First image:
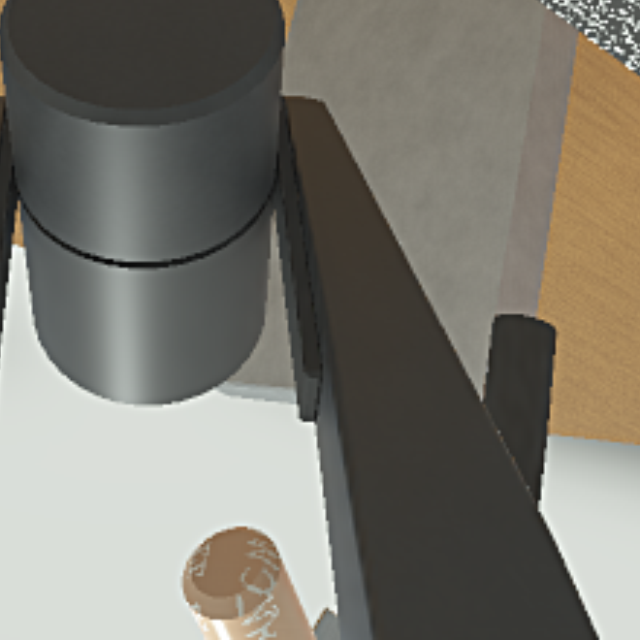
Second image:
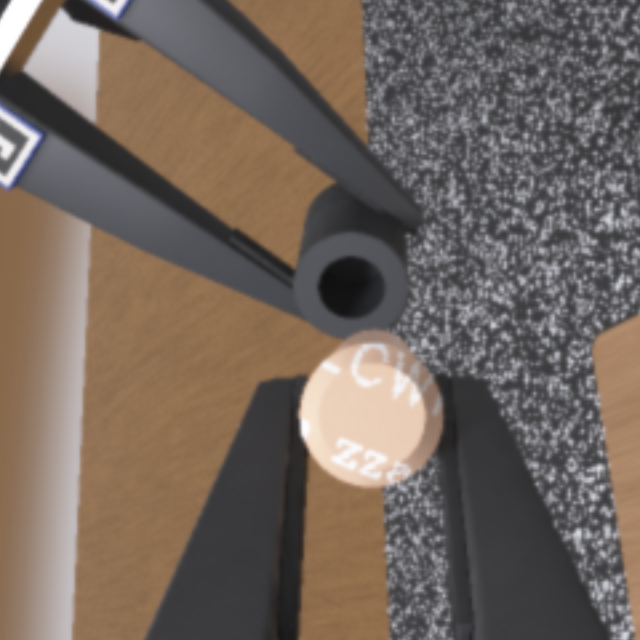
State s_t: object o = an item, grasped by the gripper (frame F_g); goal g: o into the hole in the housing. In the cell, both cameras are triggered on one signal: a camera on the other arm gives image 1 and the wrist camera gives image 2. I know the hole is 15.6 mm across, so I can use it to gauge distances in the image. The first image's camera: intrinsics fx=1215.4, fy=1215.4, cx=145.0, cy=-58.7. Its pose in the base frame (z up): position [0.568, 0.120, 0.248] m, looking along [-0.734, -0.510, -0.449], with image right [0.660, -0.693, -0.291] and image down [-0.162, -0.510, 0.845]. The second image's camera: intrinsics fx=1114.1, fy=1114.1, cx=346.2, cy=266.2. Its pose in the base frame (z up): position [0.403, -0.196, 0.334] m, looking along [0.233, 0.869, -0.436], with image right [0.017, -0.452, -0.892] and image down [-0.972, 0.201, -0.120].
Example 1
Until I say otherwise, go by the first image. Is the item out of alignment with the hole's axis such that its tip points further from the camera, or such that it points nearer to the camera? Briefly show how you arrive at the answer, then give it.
Tip at x=226, y=562
10 mm back along its center line: x=247, y=607
If it were straight, that would be at x=225, y=594
The difference has a component of 15.2 px nearer to the camera
At about 6.96 px/mm, that's 15.2 / 6.96 = 2.2 mm
Its back end leans asin(2.2 / 10) = 13° that way, so its tip points further from the camera
Answer: Further
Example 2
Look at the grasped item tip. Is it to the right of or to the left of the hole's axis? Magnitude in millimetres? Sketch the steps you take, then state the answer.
Tip at x=226, y=562, hole at x=149, y=301
Gap along the axis ≈ 61.4 mm
Pushed straight in, it lands at x=238, y=306
Its miss has a component of 89.2 px to the right
Scale that way ≈ 8.72 px/mm
Offset = 89.2 / 8.72 = 10.2 mm
Answer: Right, 10.2 mm
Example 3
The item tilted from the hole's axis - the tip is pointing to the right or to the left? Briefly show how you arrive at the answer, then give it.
Tip at x=226, y=562
10 mm back along its center line: x=247, y=607
If it were straight, that would be at x=225, y=594
The difference has a component of 21.8 px to the right
At about 6.71 px/mm, that's 21.8 / 6.71 = 3.2 mm
Its back end leans asin(3.2 / 10) = 19° that way, so its tip points to the left
Answer: Left
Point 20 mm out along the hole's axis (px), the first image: x=151, y=398
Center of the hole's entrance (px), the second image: x=351, y=287
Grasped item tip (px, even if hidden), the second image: x=373, y=372
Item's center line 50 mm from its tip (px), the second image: x=372, y=394
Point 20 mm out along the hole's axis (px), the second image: x=349, y=323
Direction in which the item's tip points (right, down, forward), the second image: [0.03, 0.04, 1.00]
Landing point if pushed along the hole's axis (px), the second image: x=374, y=252
